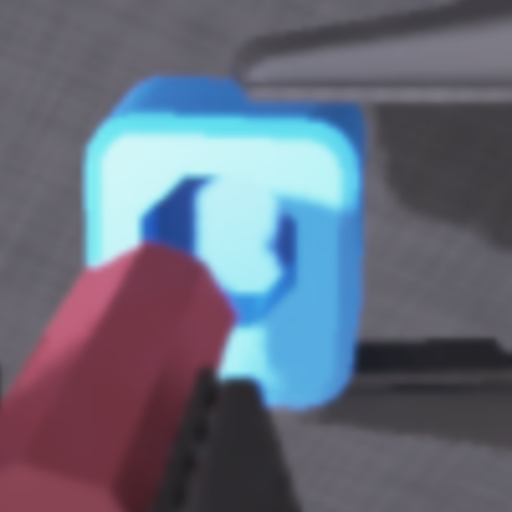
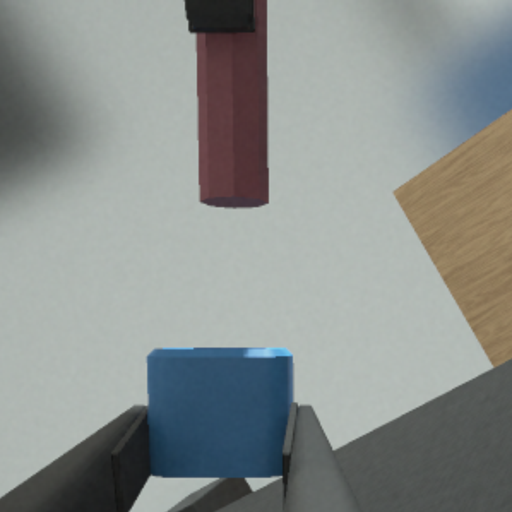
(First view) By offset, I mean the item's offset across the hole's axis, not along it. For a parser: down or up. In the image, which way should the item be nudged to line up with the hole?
down
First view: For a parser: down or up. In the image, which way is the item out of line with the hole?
up
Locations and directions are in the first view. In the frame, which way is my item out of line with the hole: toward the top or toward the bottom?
top
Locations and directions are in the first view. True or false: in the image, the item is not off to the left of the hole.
False
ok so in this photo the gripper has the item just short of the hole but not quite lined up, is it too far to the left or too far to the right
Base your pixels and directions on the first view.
too far to the left
